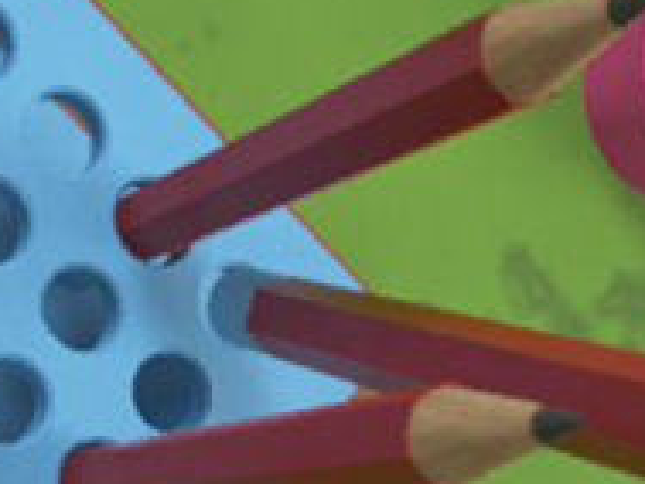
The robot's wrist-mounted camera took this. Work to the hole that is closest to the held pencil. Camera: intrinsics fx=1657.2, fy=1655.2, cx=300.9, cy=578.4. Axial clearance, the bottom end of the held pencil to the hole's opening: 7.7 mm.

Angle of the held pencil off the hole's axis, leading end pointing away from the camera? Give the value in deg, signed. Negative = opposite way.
8

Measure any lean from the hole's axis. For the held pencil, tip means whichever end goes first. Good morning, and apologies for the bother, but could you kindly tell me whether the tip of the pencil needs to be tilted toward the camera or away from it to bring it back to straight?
Toward

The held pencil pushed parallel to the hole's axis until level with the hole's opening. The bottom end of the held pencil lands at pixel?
[212, 314]

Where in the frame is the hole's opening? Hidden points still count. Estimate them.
[238, 305]

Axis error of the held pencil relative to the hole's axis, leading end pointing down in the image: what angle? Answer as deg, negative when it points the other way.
-12

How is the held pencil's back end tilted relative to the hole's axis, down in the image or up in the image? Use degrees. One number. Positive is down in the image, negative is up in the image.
12

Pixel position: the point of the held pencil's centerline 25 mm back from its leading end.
[330, 330]

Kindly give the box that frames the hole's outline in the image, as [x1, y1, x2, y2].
[202, 265, 273, 345]

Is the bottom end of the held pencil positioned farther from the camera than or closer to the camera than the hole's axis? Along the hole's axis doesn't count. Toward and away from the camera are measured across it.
closer

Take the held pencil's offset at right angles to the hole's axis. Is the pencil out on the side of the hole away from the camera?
No

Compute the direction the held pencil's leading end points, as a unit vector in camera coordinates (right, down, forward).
[-0.42, -0.25, 0.87]

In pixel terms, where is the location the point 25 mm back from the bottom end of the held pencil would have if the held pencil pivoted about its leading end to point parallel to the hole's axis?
[346, 272]

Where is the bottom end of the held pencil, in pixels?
[240, 305]
